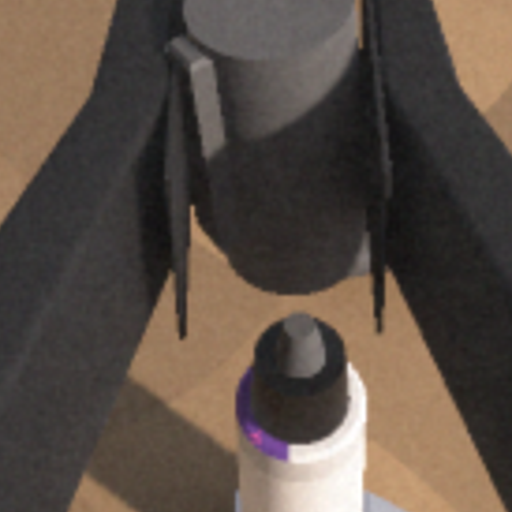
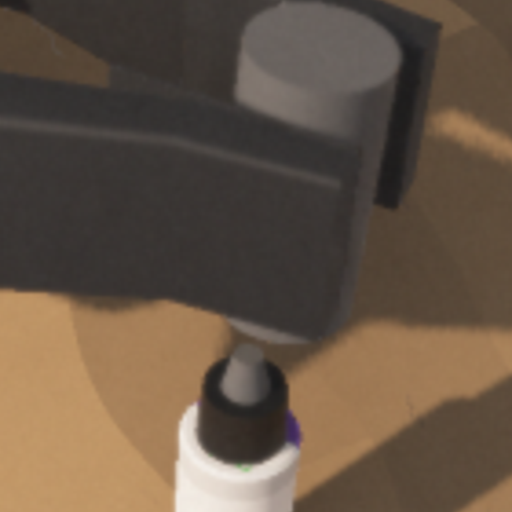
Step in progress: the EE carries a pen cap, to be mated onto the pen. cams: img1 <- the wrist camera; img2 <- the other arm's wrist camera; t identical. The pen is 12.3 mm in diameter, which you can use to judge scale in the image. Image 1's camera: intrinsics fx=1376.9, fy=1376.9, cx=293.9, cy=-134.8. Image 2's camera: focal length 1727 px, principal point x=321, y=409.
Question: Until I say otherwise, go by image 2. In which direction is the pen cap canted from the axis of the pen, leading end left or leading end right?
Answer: left
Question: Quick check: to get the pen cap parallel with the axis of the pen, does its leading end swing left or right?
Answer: right
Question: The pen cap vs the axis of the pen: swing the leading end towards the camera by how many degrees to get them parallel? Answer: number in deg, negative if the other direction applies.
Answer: -4
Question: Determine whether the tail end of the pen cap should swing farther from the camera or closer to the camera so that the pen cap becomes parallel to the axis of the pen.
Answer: closer
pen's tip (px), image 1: x=299, y=324
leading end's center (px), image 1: x=296, y=235
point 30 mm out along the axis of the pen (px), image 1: x=298, y=146
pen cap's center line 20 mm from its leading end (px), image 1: x=282, y=110
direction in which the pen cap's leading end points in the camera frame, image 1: [0.08, 0.81, 0.58]
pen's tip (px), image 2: x=248, y=354
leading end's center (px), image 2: x=282, y=297
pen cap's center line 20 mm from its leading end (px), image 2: x=303, y=163
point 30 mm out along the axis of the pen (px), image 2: x=266, y=171
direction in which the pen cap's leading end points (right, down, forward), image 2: [-0.13, 0.71, 0.70]
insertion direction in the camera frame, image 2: [-0.10, 0.66, 0.74]
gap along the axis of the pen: 11.6 mm
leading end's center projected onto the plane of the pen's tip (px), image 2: x=275, y=363
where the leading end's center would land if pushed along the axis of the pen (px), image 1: x=297, y=298
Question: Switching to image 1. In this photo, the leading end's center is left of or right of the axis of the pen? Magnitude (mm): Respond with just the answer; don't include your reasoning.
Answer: 0.2 mm left
